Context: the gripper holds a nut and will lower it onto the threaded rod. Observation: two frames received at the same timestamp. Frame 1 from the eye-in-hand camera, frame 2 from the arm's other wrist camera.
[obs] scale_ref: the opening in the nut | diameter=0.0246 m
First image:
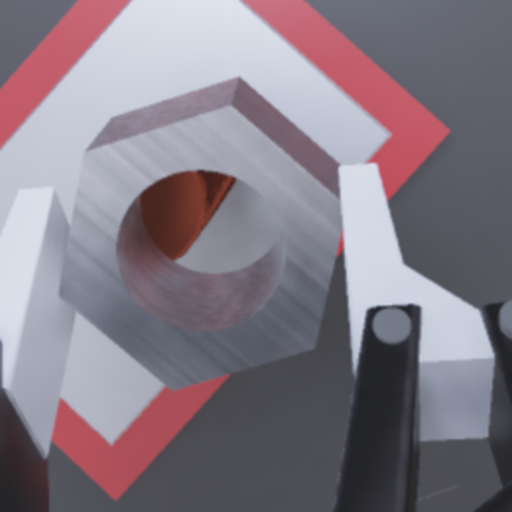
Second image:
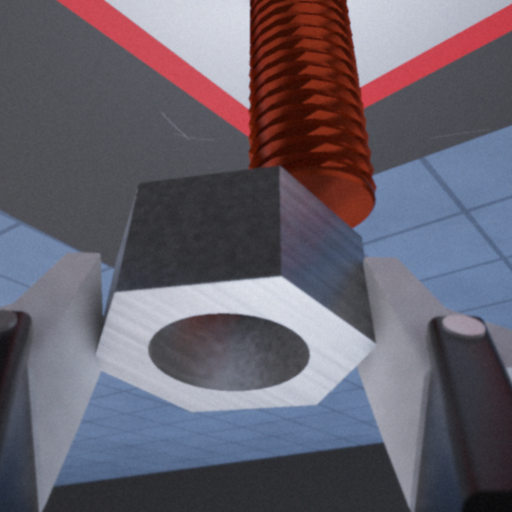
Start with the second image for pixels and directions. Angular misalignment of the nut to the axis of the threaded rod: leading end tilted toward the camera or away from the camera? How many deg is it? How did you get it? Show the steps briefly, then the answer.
If it were straight, the nut would be seen about 62° from end-on
It's seen about 53° from end-on
Its back end leans 62 - 53 = 9° toward the camera, so its leading end points away from the camera
Answer: away, 9°

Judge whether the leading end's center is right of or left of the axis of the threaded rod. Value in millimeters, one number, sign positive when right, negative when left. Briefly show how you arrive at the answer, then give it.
Leading end at (234, 248), threaded rod at (312, 209)
Gap along the axis ≈ 8.0 mm
Pushed straight on, it lands at (235, 210)
Its miss has a component of 77.5 px left
Scale that way ≈ 5.43 px/mm
Offset = 77.5 / 5.43 = 14.3 mm
Answer: -14.3

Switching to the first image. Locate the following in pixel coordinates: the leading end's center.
(213, 203)

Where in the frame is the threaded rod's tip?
(139, 205)

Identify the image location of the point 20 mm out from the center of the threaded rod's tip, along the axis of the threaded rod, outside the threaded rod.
(112, 230)

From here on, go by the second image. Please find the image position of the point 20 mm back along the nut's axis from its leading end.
(229, 353)

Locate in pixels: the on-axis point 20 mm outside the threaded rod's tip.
(320, 312)

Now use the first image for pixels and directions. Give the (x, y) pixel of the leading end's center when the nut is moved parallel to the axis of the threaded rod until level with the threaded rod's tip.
(219, 194)

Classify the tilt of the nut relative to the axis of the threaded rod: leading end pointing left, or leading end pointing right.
left
